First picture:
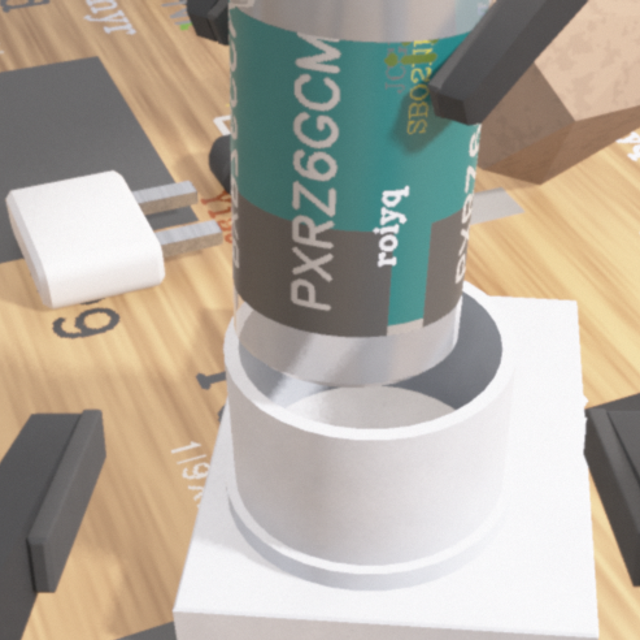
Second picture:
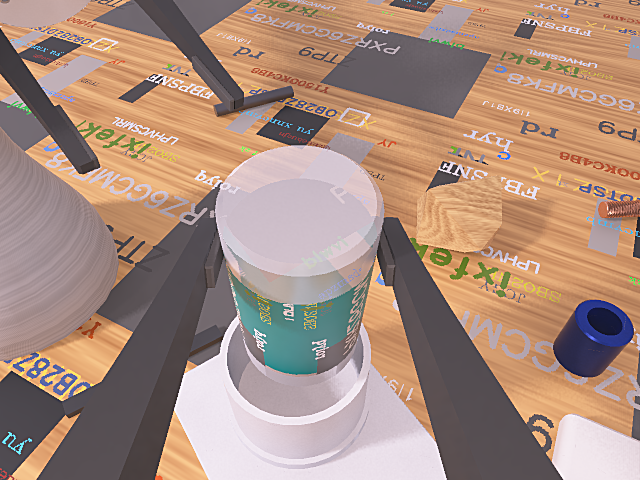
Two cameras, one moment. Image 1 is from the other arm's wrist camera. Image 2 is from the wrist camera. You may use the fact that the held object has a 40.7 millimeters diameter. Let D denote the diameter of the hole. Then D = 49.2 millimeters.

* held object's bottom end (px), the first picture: x=346, y=332
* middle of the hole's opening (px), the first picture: x=371, y=341
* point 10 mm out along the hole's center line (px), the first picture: x=371, y=297
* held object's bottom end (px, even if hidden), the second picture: x=301, y=332
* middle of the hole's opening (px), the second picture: x=295, y=350
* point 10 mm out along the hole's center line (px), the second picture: x=294, y=335
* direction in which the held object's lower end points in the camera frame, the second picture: [-0.04, 0.58, 0.81]
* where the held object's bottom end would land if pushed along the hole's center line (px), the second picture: x=301, y=338
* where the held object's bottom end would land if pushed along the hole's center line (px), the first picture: x=346, y=349

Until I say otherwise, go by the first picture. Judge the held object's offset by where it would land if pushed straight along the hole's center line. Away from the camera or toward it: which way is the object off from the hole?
toward

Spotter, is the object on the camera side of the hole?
Yes

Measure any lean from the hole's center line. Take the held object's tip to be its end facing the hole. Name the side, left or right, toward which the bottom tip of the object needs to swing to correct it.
right

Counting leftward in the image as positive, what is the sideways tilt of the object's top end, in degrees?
-3°

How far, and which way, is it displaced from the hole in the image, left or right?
4.6 mm left

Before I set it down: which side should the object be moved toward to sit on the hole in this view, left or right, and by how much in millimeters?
Right, 4.6 millimeters

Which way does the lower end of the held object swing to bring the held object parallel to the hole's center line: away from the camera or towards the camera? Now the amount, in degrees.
away, 7 deg

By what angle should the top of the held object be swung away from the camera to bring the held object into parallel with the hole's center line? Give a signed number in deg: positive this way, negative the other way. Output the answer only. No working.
-7
